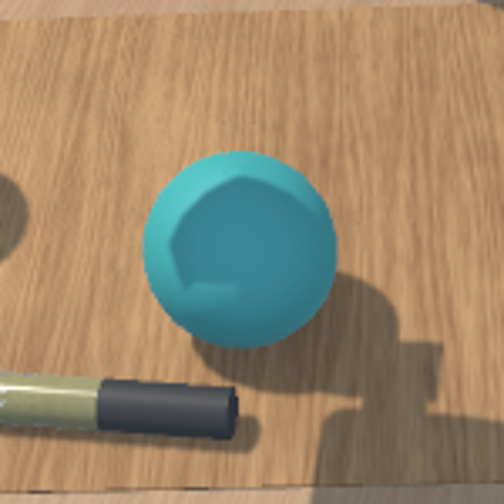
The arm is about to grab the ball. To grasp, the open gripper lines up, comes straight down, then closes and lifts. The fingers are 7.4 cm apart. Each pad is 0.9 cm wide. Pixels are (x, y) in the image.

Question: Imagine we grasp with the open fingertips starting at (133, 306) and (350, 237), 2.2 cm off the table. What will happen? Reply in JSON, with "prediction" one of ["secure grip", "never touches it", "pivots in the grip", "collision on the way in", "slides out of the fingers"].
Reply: {"prediction": "secure grip"}
